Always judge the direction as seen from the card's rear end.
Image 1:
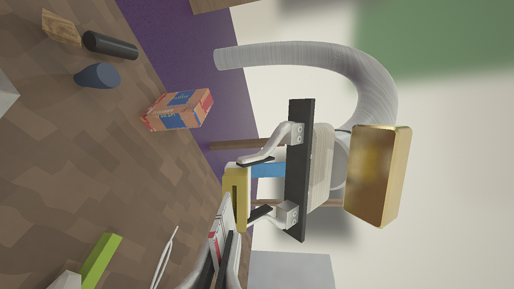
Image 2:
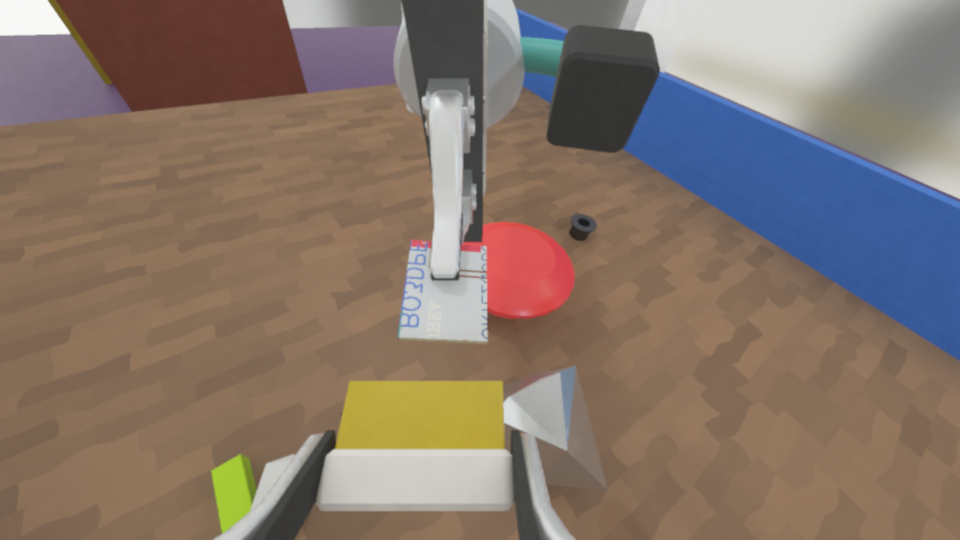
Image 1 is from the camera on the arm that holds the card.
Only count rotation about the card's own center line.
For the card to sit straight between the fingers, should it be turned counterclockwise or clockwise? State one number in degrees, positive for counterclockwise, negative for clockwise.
-9
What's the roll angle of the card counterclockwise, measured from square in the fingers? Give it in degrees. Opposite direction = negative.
+9
